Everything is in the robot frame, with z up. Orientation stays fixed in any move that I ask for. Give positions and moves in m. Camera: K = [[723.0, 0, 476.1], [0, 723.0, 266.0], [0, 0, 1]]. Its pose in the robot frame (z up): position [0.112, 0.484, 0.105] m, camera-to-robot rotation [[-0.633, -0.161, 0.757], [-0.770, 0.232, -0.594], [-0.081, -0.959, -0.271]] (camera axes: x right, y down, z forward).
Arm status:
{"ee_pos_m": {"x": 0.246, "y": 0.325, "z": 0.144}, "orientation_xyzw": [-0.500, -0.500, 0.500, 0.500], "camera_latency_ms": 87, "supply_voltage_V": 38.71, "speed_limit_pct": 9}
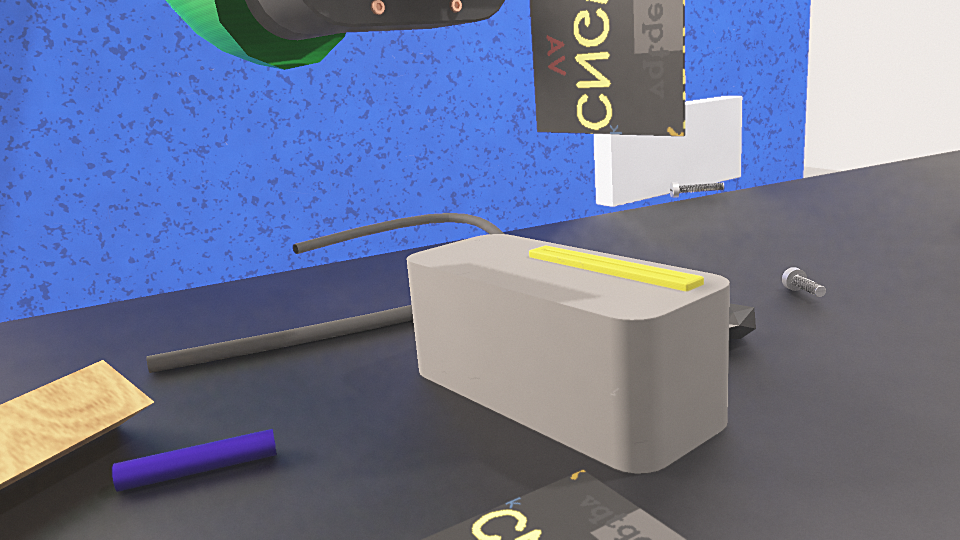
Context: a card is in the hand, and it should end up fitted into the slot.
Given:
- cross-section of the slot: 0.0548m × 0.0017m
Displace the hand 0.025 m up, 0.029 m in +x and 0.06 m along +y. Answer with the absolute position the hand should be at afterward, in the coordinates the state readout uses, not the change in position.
{"x": 0.275, "y": 0.385, "z": 0.169}

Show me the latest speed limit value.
9%
